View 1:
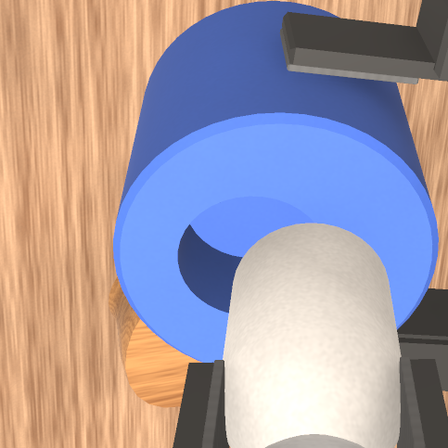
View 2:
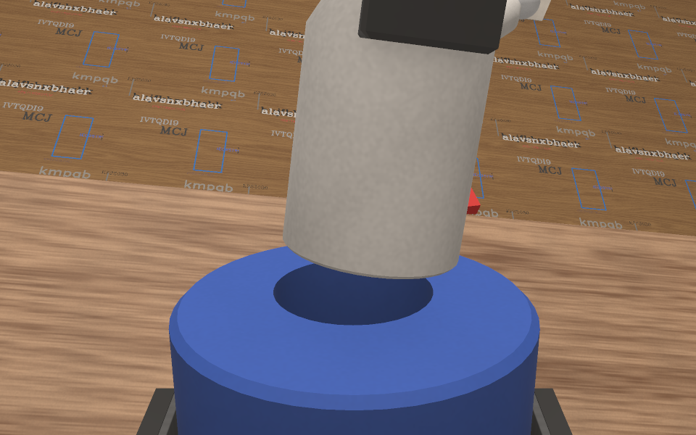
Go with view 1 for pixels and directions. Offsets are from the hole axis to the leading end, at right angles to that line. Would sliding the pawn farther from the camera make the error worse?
No
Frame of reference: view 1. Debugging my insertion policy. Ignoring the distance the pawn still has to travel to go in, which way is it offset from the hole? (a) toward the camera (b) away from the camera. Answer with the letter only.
a
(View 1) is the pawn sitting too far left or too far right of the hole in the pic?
too far right
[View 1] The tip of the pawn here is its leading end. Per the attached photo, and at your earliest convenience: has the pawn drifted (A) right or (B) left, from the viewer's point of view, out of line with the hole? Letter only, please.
A
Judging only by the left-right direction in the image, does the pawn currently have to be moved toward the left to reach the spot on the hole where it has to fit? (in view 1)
Yes
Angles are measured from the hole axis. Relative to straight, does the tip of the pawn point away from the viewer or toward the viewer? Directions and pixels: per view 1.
away
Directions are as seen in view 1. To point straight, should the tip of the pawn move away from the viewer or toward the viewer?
toward
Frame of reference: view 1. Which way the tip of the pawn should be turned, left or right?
It should be turned to the left.
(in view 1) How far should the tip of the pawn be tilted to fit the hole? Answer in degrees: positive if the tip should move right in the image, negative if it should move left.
-2°
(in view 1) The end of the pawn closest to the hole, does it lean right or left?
It leans right.
